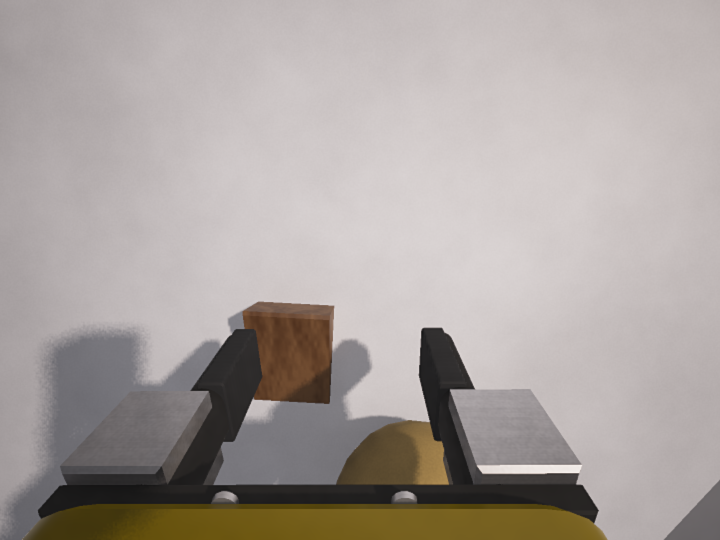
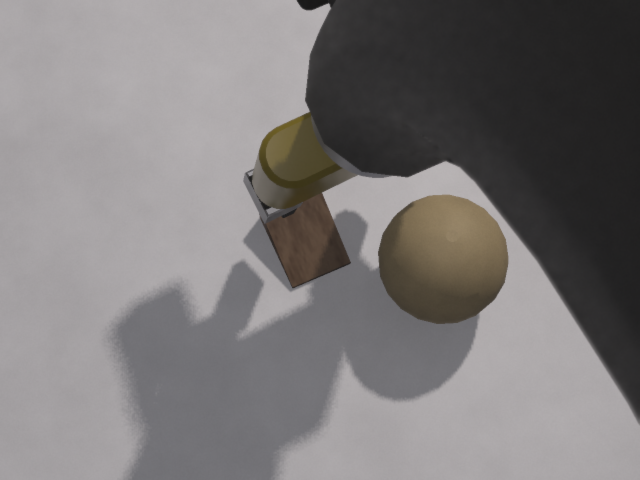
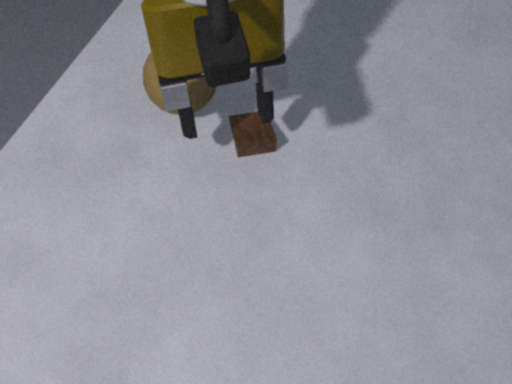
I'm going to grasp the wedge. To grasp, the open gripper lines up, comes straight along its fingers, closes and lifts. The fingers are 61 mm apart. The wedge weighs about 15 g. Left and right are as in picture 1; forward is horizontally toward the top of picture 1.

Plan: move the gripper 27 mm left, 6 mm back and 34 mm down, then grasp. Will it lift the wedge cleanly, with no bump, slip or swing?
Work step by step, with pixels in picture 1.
Open fingertips: (227, 341) and (352, 340)
Their height above the table: 9 mm
Way in: clear.
The fingers overlap it by 8 mm from their tips.
Width at the pads: 39 mm
Once gripped, the pads press on it head-on.
Weight: about 15 g
Center of mass: (291, 344)
The pads can hold that.
Answer: Yes

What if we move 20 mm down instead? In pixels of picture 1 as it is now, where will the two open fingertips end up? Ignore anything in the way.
(273, 337) and (412, 336)
